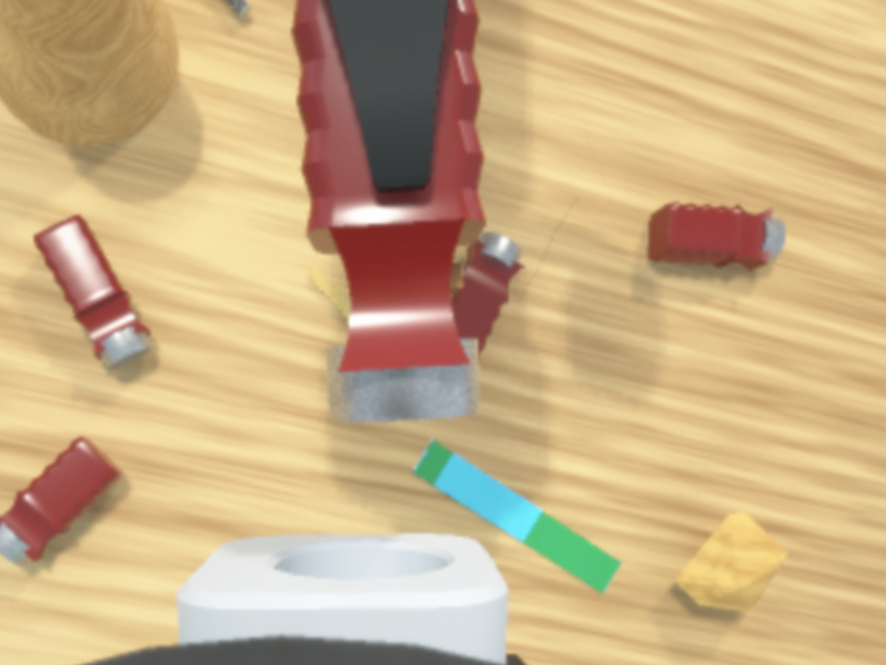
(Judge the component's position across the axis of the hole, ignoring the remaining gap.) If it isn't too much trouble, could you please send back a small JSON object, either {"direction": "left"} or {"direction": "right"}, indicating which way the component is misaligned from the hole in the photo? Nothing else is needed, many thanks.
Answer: {"direction": "right"}
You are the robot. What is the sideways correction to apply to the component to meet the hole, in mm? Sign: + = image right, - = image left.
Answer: -5.6 mm
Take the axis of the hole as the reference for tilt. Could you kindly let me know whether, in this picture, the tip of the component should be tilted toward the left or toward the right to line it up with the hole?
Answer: The tip should be tilted toward the left.
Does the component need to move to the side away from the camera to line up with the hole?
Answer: No
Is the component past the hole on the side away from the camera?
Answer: Yes
